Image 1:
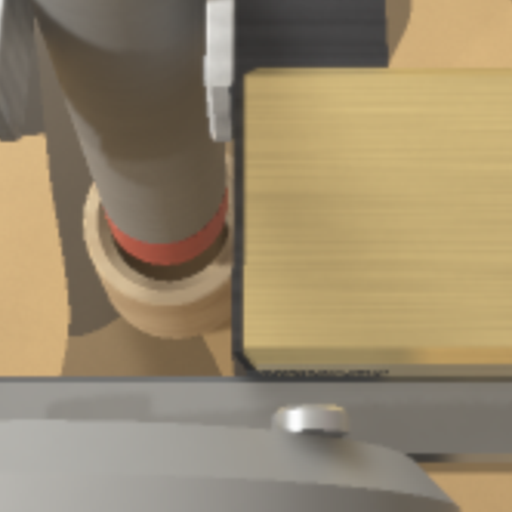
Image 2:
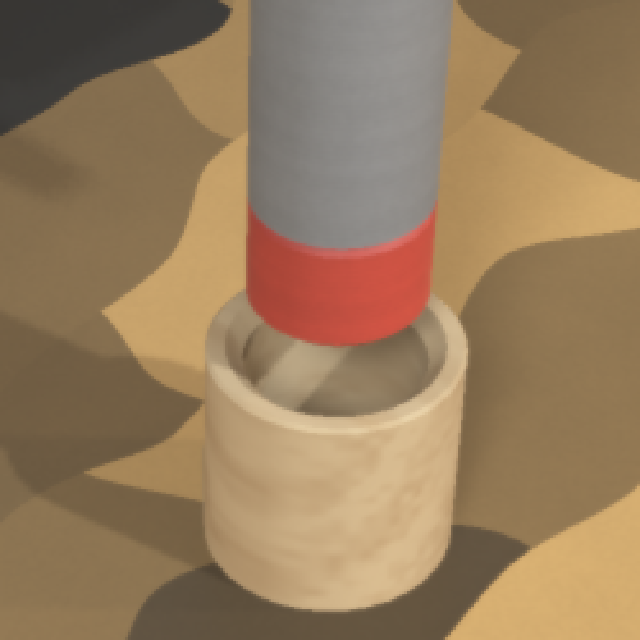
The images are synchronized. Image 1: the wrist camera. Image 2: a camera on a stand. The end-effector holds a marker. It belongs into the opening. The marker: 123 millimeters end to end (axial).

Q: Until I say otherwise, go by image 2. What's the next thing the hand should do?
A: It's lined up and straight, so push it straight in.
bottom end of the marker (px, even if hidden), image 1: (167, 204)
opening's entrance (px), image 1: (169, 215)
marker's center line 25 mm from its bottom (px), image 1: (156, 149)
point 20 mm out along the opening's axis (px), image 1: (160, 175)
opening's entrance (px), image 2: (335, 344)
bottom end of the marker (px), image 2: (337, 294)
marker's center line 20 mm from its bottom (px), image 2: (345, 121)
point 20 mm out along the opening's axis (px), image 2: (344, 178)
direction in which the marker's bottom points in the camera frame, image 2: [0.06, 0.66, 0.75]
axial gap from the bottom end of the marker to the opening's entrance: 6.2 mm
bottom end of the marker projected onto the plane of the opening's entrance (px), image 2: (334, 343)
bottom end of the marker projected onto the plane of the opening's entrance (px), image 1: (170, 215)
